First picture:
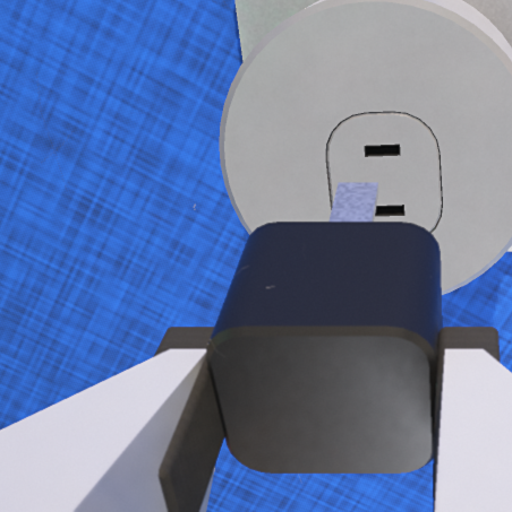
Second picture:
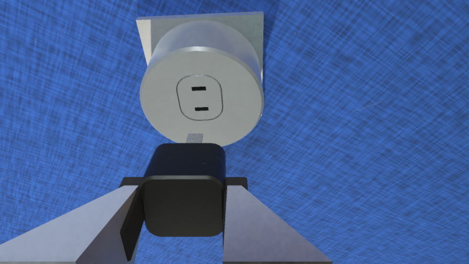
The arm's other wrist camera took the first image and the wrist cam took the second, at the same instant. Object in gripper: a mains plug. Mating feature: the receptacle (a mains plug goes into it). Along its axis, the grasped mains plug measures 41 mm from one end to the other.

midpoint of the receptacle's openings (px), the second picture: (200, 99)
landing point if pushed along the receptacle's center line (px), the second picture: (201, 105)
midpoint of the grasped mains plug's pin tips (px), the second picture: (196, 147)
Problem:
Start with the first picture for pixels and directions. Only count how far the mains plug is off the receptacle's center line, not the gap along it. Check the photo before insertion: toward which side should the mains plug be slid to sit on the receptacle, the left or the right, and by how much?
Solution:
The right, 2 mm
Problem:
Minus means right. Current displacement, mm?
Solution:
2 mm
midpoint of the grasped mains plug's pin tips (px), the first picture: (361, 218)
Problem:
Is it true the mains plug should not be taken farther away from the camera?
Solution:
No
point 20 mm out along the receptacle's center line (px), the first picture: (373, 215)
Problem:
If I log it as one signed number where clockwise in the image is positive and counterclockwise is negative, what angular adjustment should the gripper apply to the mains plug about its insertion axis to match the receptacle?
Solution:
-2°
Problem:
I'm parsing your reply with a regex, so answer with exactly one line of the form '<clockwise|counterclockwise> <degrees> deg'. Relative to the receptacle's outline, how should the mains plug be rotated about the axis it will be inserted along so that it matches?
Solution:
counterclockwise 2 deg
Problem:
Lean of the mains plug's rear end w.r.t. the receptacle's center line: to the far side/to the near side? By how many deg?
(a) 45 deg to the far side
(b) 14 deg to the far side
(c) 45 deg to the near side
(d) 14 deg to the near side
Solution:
b
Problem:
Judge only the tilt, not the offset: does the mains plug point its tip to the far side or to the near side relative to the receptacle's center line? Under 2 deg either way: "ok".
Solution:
near side
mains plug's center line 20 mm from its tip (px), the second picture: (191, 172)
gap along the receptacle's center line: 32 mm
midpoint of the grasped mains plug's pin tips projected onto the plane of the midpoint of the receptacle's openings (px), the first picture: (381, 163)
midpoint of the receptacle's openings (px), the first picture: (384, 181)
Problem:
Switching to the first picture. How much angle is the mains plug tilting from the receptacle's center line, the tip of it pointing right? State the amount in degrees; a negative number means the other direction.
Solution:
-5
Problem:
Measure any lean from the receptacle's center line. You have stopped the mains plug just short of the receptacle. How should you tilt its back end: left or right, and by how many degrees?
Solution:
Left, 5°
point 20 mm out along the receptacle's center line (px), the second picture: (197, 123)
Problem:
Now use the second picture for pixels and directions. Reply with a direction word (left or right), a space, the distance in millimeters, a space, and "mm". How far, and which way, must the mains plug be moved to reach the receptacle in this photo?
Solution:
left 1 mm
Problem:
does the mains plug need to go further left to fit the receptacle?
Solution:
yes
